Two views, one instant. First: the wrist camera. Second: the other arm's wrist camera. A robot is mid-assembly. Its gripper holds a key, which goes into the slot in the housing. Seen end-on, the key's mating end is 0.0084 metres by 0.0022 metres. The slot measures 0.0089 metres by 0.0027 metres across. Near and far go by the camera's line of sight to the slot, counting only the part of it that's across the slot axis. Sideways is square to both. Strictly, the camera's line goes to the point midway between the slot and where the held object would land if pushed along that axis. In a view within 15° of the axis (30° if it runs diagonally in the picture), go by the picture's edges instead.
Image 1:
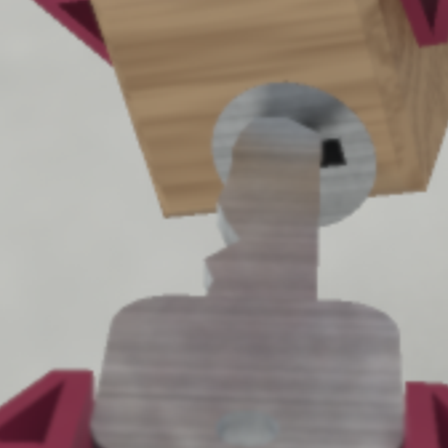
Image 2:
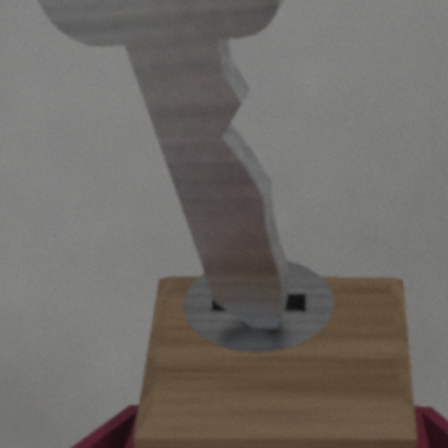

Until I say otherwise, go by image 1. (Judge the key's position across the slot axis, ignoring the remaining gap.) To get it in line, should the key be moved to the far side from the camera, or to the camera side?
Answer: To the far side from the camera, 1.9 mm.
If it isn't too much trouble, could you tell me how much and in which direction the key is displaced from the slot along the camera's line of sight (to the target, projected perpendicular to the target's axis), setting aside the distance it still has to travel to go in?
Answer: 1.9 mm toward the camera
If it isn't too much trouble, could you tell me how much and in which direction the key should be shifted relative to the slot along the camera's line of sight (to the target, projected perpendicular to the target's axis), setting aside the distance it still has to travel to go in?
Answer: 1.9 mm away from the camera
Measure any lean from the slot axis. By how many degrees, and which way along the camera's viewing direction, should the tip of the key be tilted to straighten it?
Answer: 8° toward the camera
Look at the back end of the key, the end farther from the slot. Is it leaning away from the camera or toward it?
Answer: Toward it
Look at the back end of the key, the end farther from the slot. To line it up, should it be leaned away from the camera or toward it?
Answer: Away
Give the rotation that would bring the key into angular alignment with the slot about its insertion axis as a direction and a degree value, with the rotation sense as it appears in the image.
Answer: anticlockwise 16 deg
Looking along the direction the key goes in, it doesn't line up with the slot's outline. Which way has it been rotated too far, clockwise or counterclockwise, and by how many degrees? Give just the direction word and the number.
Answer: clockwise 16
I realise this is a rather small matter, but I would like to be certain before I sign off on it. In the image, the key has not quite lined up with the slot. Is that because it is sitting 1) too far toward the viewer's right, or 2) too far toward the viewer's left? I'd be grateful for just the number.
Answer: 2
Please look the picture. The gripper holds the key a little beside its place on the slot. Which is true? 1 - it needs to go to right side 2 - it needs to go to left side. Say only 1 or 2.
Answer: 1
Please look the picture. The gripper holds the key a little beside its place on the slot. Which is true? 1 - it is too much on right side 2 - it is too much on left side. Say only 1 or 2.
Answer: 2
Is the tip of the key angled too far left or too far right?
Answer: Too far left
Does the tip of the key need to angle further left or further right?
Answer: Further right
